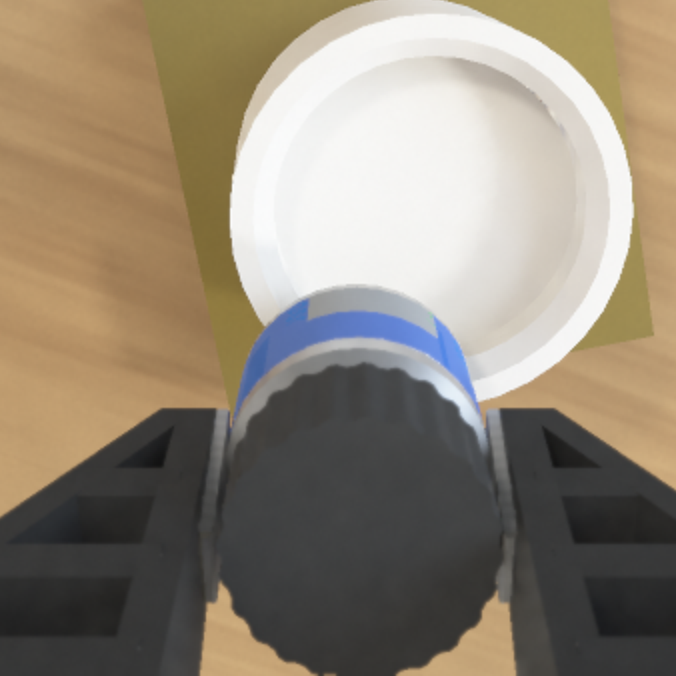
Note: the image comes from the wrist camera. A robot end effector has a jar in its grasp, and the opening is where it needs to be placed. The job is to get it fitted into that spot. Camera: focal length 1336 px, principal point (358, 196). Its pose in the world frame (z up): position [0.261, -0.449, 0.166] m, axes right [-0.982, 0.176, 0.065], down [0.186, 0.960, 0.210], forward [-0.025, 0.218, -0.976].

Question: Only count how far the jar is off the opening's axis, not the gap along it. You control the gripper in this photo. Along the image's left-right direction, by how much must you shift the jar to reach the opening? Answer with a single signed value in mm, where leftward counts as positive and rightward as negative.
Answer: -13 mm

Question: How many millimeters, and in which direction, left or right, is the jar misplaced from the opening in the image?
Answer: 13 mm, left

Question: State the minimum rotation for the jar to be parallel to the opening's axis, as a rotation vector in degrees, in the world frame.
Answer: [0, -3, 0]

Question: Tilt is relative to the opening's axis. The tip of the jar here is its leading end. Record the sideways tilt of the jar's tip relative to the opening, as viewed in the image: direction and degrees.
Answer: Right, 3.1°

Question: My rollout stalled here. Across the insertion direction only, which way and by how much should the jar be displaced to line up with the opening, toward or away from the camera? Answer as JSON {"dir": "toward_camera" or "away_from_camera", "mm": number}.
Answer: {"dir": "toward_camera", "mm": 14}

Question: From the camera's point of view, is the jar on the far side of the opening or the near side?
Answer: The far side
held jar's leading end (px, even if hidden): (356, 387)
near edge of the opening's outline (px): (386, 65)
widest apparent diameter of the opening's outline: 319 px
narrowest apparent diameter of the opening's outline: 306 px
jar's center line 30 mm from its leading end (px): (359, 520)
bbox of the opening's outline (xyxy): [273, 58, 590, 368]
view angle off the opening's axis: 14.8°

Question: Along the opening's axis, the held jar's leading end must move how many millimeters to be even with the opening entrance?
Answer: Hard to tell from nearly end-on: roughly 0 to 13 mm. A look from the side would help.
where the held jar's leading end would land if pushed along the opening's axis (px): (354, 380)
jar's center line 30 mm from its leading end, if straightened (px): (379, 517)
